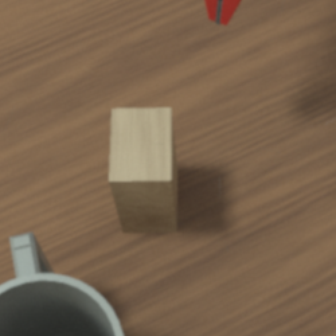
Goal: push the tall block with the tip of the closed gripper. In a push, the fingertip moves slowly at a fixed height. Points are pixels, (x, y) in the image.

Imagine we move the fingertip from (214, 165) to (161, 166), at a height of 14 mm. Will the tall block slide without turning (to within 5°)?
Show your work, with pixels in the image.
In the image, it goes mostly left.
The center of mass is at (146, 173). Projected to the push's height, it's at (148, 190).
The push's line passes above the center of mass.
Pushing left, above the center of mass, turns it counterclockwise.
Answer: No
